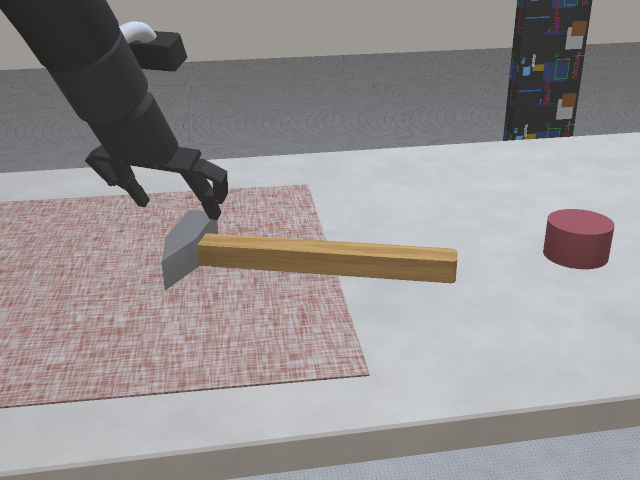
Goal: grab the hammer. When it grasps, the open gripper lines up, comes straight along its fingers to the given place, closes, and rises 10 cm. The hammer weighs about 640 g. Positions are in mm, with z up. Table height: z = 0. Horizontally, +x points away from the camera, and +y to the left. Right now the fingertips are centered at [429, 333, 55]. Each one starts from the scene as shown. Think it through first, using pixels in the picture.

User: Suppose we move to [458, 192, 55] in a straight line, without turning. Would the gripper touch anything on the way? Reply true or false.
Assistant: Path of the gripper's tip: [178, 209] to [334, 195]
Height above the table: 55 mm to 55 mm
Nothing is in the way.
Answer: false

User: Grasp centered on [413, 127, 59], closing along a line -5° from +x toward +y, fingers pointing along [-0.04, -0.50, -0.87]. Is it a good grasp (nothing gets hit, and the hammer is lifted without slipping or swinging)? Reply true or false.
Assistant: Open fingertips: [411, 225] and [408, 195]
Their height above the table: 59 mm
Way in: clear.
Between the pads: nothing. They close 40 mm short of it.
Answer: false
